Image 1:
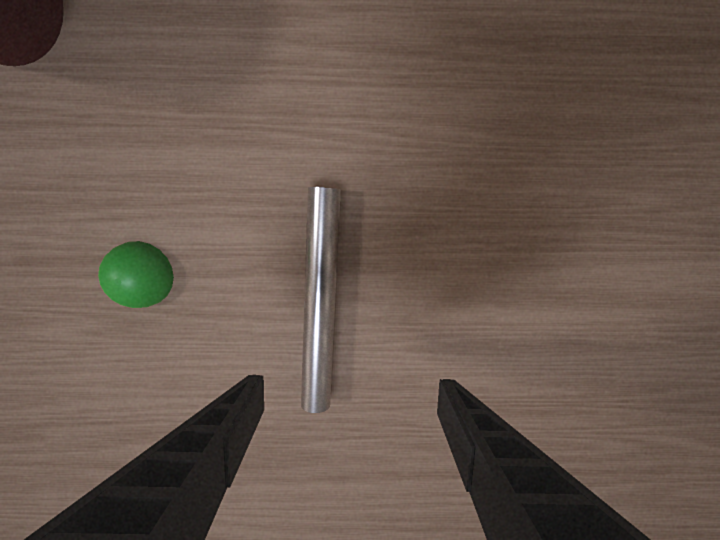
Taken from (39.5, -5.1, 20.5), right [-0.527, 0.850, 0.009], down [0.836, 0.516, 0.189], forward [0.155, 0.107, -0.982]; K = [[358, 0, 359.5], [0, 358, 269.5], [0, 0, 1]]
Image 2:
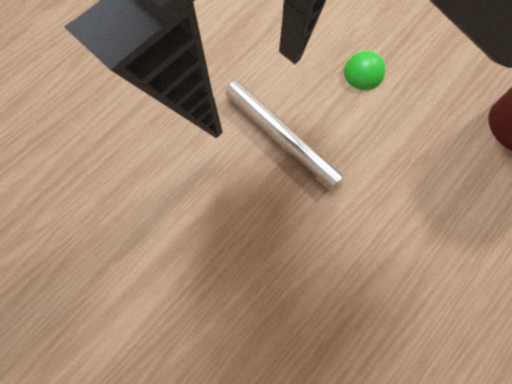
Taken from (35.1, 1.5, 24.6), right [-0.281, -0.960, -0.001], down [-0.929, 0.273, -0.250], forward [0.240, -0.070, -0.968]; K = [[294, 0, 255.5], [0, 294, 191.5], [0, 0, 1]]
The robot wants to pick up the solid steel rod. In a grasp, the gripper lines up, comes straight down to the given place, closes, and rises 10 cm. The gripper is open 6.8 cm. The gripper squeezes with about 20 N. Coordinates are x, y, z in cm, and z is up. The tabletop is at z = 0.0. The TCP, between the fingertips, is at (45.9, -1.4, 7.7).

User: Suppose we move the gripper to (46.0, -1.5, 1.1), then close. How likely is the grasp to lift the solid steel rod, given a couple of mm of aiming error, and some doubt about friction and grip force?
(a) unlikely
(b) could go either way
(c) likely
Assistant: b

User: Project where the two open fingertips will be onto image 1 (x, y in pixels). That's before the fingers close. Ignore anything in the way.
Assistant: (291, 331) and (410, 334)
